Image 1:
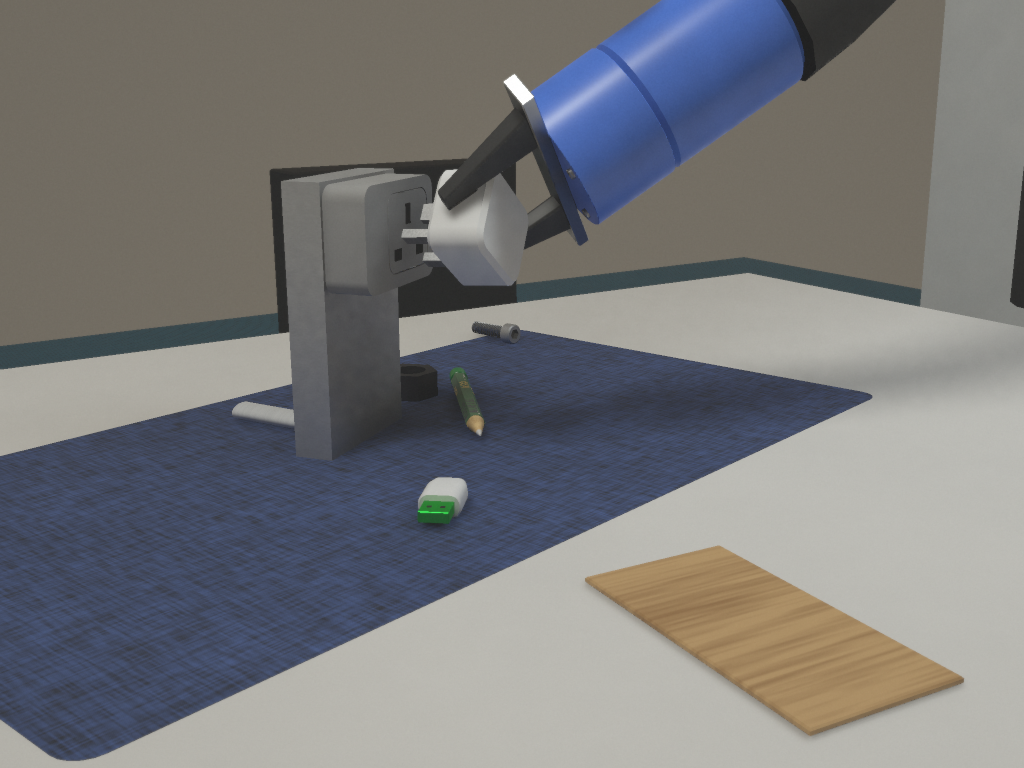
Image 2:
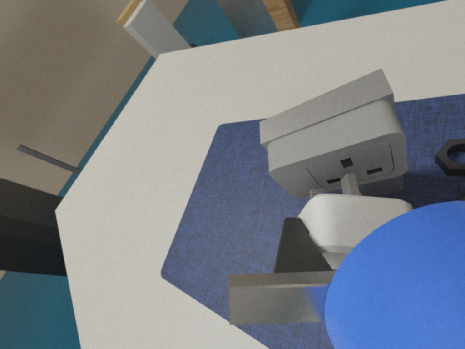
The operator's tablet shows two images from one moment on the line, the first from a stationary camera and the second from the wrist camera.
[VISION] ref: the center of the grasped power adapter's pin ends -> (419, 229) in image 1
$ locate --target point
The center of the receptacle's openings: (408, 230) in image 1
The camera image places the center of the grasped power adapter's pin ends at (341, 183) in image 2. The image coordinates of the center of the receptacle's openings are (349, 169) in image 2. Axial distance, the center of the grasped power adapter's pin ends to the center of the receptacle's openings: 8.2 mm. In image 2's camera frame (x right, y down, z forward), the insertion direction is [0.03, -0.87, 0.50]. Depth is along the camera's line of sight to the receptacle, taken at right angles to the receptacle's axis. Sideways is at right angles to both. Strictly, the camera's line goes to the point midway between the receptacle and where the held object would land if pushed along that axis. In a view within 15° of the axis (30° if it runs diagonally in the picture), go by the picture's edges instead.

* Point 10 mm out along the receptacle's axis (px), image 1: (428, 231)
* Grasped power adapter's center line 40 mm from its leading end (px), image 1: (502, 228)
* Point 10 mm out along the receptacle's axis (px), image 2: (354, 184)
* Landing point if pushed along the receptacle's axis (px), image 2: (338, 170)
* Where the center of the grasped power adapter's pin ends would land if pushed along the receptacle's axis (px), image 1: (402, 228)
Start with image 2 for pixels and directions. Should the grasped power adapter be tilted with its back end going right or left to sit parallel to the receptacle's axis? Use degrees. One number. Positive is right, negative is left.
3
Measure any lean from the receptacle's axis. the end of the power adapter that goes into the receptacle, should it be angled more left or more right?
left
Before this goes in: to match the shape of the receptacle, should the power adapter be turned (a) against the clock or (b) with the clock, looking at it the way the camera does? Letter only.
a
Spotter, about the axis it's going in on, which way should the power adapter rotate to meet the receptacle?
Counterclockwise
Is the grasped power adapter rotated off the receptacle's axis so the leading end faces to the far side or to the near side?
Far side
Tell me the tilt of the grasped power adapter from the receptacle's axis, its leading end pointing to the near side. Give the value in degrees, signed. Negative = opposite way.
-3
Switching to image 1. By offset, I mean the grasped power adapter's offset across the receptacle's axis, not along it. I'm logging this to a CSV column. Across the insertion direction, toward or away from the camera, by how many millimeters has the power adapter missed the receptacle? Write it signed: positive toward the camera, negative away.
5.9
